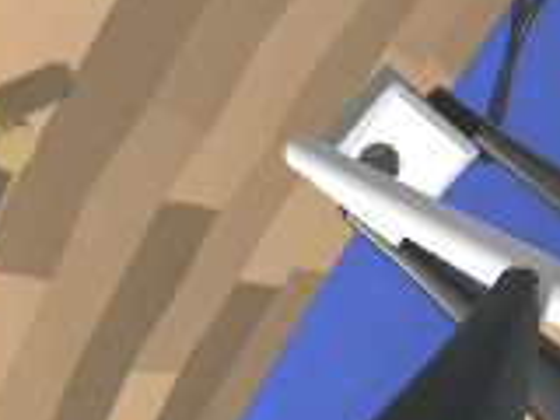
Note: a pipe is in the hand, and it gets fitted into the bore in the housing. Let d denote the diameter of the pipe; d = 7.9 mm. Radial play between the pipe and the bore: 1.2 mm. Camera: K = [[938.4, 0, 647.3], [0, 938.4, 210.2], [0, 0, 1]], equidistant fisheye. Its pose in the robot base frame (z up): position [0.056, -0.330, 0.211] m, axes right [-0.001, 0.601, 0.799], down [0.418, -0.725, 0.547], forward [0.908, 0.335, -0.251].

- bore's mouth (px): (378, 164)
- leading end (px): (302, 152)
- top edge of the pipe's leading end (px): (300, 134)
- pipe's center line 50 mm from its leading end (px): (407, 210)
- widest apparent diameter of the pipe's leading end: 37 px
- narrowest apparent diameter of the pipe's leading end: 33 px
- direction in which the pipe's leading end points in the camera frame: [-0.66, -0.25, 0.70]
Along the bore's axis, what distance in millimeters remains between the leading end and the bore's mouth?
Hard to tell from this far: roughly 0 to 20 mm. A closer look would settle it.
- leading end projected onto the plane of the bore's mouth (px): (301, 144)
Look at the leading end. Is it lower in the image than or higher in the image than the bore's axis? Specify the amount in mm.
higher, 6 mm
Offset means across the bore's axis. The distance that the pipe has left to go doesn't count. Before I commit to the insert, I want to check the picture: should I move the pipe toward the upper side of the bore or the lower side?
Move it toward the lower side in the picture.
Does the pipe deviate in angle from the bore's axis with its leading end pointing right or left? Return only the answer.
left
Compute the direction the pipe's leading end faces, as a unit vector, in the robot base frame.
[0.54, 0.02, -0.84]
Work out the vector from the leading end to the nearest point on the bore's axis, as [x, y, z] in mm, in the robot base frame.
[8.8, 9.2, 13.1]
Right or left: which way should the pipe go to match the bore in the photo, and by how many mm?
Right, 17 mm
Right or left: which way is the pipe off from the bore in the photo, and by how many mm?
Left, 17 mm
